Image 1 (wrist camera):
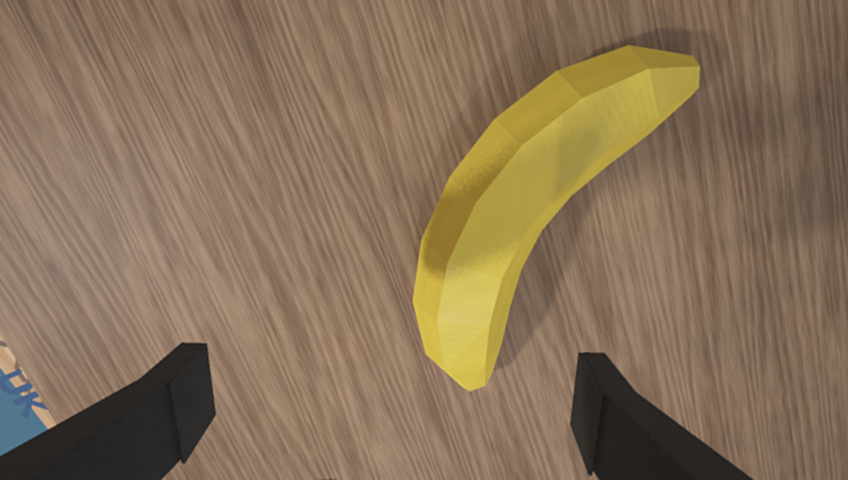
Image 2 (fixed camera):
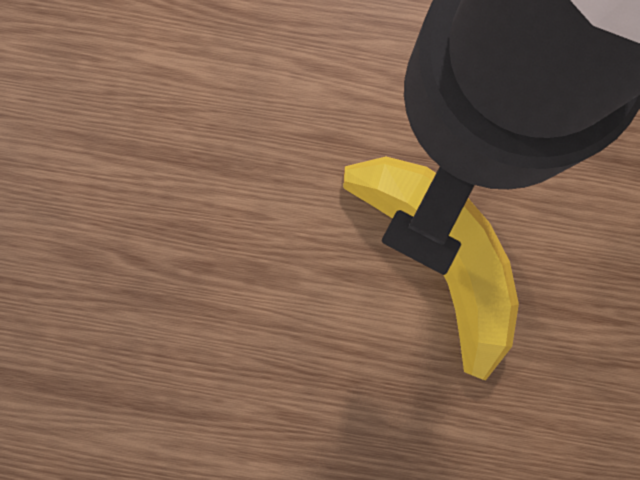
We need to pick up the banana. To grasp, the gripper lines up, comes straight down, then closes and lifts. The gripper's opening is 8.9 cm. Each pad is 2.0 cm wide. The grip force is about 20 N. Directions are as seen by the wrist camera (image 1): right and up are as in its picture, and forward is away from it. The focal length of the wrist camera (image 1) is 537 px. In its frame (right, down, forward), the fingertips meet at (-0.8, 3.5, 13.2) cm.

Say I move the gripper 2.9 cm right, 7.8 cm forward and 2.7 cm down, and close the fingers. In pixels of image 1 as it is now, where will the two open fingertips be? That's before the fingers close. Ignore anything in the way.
(363, 396) and (591, 402)

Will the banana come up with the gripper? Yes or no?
No

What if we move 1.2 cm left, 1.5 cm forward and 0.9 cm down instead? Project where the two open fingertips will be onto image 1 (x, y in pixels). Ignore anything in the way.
(190, 397) and (515, 405)

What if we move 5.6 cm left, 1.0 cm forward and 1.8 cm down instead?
(15, 436) and (349, 445)

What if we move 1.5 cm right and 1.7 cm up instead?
(273, 311) and (636, 319)

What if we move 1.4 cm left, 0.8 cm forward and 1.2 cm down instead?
(171, 416) and (512, 426)

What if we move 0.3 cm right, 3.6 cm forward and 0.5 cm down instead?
(267, 366) and (551, 374)

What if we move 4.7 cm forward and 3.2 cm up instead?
(267, 247) and (534, 253)
